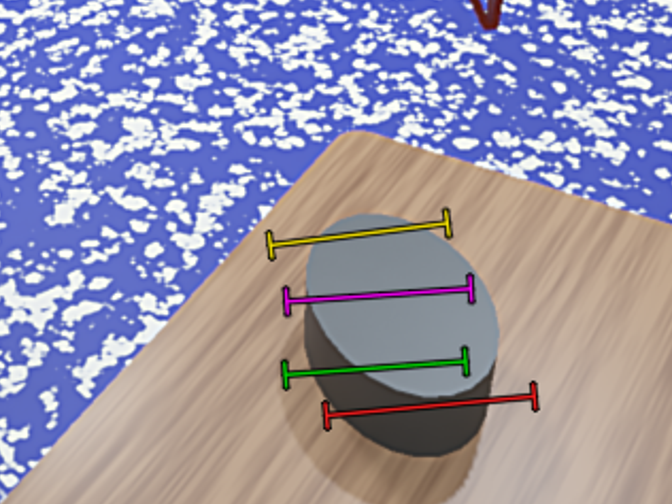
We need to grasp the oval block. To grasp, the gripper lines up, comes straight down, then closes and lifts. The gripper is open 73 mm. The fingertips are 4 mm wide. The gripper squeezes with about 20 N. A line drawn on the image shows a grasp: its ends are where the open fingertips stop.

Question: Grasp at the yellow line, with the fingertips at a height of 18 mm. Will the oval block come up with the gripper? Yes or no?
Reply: No
